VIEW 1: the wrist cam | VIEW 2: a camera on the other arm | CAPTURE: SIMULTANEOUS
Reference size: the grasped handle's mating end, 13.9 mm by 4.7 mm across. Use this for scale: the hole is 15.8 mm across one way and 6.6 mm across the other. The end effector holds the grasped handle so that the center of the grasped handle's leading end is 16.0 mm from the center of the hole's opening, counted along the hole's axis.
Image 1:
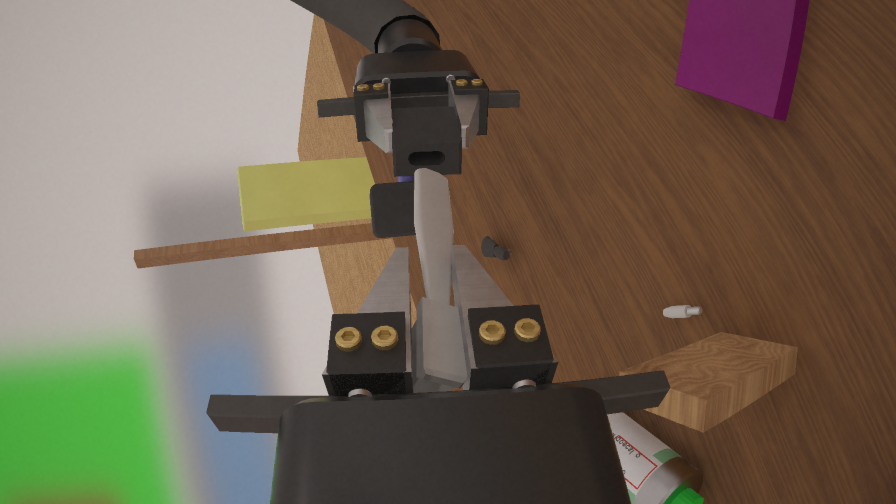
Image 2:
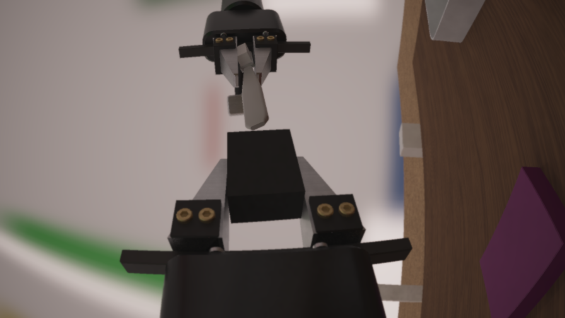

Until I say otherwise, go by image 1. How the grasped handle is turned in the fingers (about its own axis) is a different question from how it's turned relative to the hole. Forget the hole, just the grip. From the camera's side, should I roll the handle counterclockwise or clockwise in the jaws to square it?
counterclockwise
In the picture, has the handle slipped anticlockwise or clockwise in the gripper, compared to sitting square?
clockwise
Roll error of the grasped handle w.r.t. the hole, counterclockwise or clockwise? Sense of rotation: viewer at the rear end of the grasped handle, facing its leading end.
Clockwise
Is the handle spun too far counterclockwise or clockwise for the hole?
Clockwise
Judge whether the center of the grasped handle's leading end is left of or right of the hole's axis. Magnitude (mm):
Right, 1 mm
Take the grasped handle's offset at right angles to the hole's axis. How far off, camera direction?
1 mm too close to the camera.
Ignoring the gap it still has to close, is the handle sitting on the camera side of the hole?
Yes
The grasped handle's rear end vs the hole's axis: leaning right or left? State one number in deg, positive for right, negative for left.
-1
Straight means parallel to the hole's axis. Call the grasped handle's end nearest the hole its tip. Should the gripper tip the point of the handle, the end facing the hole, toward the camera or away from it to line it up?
Toward the camera
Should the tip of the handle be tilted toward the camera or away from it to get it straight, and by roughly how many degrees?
Toward the camera, 2°
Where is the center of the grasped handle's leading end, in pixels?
(431, 173)
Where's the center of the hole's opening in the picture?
(426, 158)
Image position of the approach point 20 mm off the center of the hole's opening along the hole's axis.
(428, 181)
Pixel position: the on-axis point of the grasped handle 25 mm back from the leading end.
(432, 204)
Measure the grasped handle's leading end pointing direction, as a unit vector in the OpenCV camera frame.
[-0.04, -0.58, 0.81]
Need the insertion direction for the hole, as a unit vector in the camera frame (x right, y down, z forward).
[-0.06, -0.60, 0.79]
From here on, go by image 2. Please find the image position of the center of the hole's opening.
(257, 143)
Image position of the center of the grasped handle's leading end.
(257, 126)
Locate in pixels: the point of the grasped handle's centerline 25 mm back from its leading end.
(253, 102)
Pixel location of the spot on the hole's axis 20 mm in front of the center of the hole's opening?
(255, 120)
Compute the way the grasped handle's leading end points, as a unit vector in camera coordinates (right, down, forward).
[0.14, 0.64, -0.75]
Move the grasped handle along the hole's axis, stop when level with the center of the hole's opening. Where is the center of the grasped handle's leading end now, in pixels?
(260, 145)
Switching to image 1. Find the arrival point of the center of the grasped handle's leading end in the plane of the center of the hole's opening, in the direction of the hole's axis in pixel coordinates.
(429, 155)
